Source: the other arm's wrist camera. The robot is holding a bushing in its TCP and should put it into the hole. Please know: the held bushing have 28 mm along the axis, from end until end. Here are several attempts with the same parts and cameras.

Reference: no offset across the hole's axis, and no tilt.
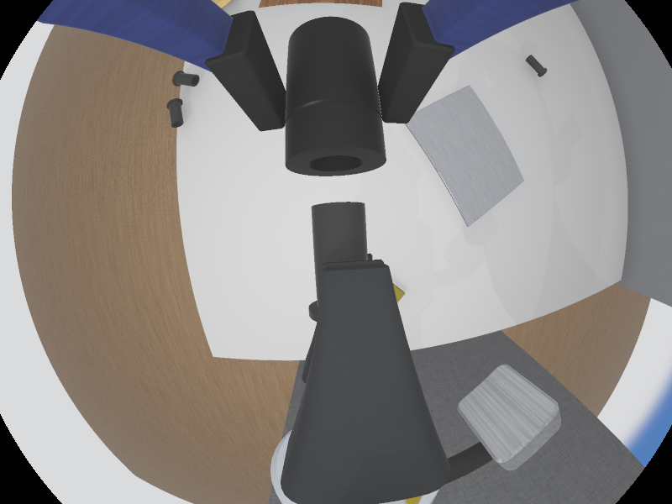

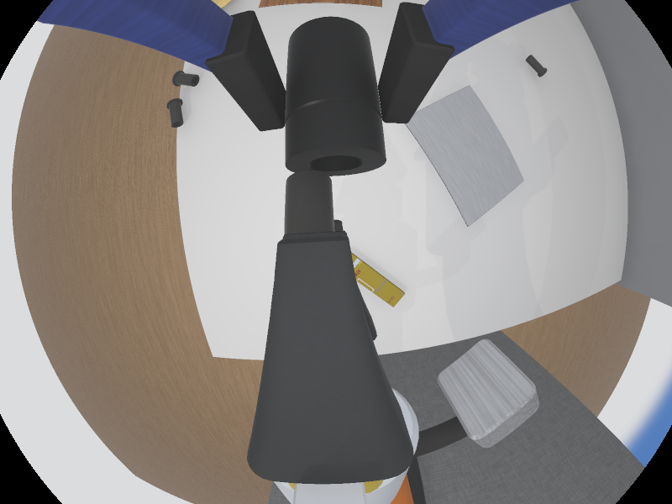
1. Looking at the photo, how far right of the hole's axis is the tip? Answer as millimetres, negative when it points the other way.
-8

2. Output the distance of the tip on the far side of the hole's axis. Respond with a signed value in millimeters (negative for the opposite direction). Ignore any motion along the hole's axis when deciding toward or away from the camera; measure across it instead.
9

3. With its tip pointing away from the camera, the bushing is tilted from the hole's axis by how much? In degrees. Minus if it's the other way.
20

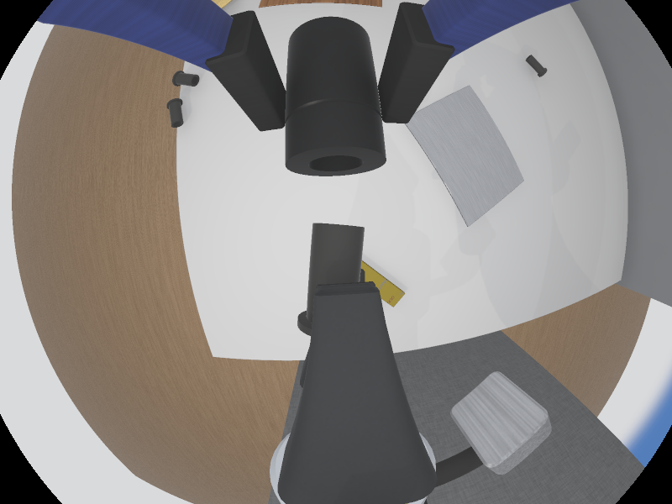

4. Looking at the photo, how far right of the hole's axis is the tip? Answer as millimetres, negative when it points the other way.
0

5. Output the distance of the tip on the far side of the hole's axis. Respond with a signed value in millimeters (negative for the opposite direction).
2

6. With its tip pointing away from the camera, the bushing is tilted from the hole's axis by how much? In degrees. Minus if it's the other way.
0

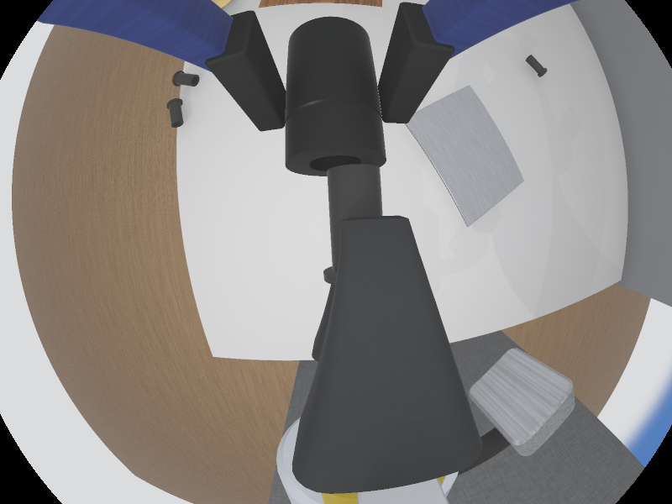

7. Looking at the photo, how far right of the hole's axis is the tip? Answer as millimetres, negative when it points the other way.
4

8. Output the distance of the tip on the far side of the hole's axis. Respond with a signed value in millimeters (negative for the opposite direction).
0

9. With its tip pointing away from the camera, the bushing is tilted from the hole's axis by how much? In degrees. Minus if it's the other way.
-3

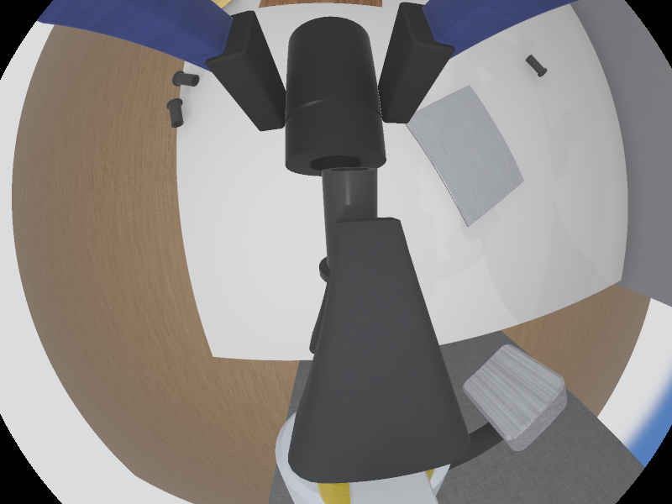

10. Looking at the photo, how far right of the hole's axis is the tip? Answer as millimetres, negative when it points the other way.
3

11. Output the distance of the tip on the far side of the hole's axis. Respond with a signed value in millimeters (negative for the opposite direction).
-3

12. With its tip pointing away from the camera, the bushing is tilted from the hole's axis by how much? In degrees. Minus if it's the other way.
-20

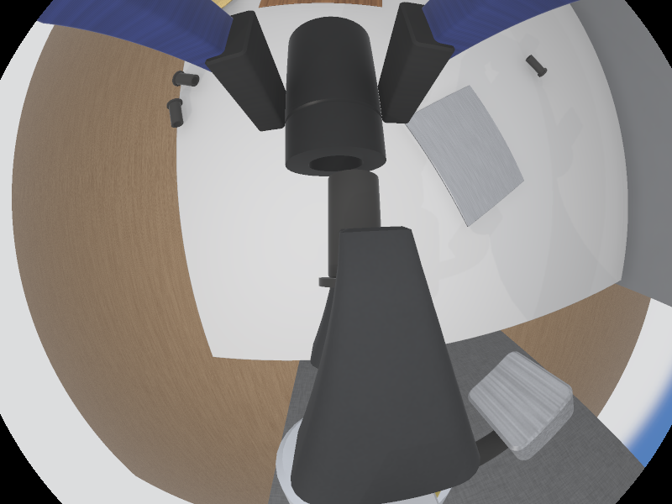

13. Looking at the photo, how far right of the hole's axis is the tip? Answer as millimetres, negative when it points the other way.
4

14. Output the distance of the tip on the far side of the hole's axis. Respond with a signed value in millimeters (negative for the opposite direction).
3

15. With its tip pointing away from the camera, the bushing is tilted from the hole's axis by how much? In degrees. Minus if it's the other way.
9

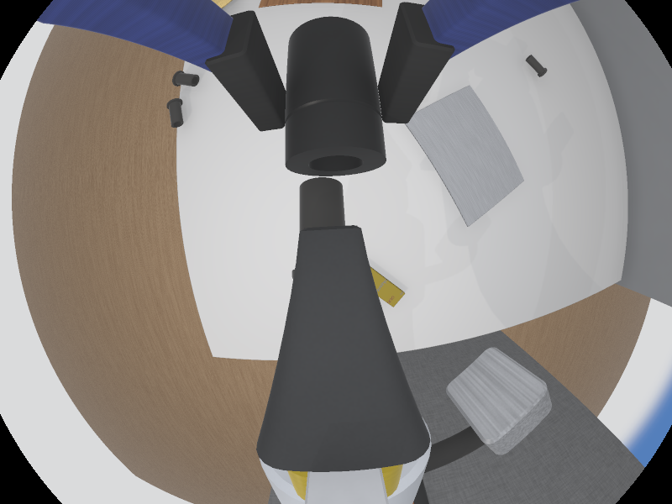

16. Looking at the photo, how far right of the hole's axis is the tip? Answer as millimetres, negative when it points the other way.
-5

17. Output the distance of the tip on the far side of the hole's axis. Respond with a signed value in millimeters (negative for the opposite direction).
14

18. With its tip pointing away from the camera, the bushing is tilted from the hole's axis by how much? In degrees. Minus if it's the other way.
16

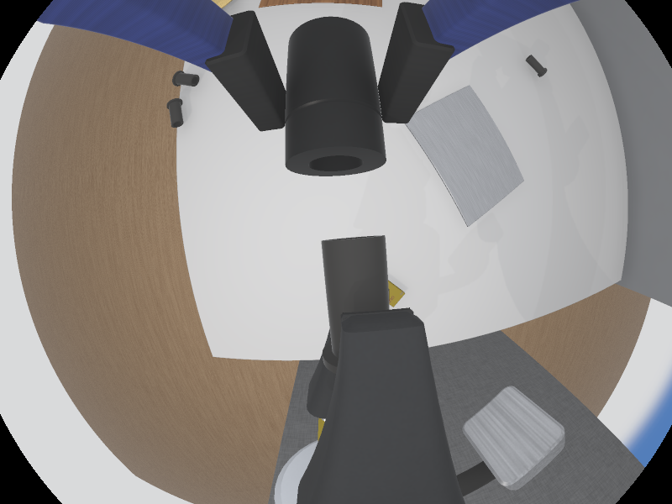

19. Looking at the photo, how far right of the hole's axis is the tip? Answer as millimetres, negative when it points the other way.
3

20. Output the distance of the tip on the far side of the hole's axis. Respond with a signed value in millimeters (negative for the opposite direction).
-10

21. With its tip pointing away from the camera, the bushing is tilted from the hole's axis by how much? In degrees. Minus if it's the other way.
0
